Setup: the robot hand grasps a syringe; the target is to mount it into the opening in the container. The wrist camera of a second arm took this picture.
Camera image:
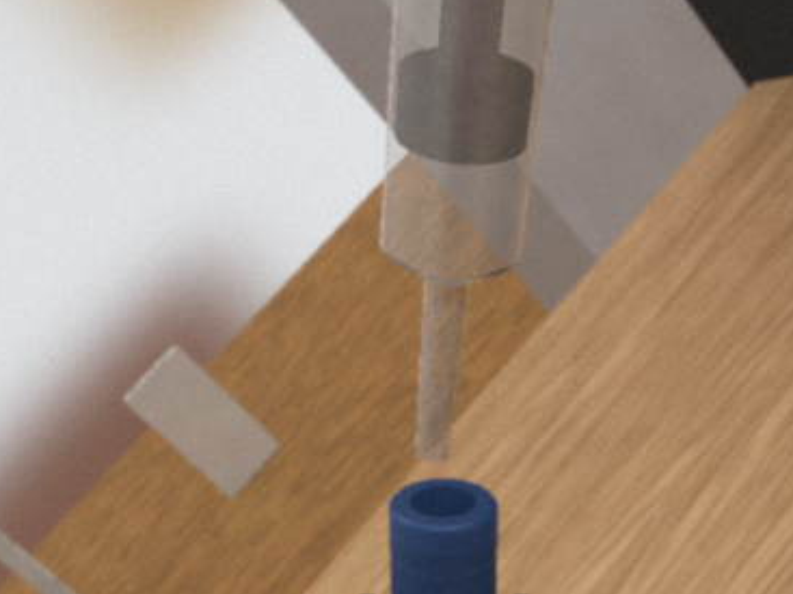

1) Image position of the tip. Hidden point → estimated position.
(432, 452)

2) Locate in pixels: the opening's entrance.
(443, 501)

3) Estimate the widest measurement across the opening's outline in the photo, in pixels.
67

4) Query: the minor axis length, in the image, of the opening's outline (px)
31

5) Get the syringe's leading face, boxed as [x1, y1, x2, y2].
[415, 442, 448, 462]

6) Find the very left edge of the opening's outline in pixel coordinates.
(409, 501)

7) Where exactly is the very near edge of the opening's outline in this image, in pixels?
(443, 517)

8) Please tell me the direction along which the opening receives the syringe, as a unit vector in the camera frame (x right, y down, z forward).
[0.00, 0.90, 0.43]

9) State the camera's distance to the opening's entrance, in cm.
12.6 cm

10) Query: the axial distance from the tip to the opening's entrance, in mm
0

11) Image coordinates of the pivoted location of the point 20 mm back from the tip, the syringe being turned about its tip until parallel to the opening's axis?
(430, 264)

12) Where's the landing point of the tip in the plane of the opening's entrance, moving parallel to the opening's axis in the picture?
(432, 456)

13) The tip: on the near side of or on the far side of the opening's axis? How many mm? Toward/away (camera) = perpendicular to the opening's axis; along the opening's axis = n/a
10 mm to the far side

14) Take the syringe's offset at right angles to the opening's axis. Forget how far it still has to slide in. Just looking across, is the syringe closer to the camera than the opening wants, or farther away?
farther away

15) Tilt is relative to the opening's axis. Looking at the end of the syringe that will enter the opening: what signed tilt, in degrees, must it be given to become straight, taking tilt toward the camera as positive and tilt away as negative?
10.3°

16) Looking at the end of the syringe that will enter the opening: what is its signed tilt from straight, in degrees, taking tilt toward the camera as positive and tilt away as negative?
-10.3°

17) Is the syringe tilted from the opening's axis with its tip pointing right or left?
left

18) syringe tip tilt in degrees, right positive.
-4.7

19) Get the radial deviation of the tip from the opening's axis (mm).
10

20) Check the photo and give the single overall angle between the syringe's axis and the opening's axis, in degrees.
11.3
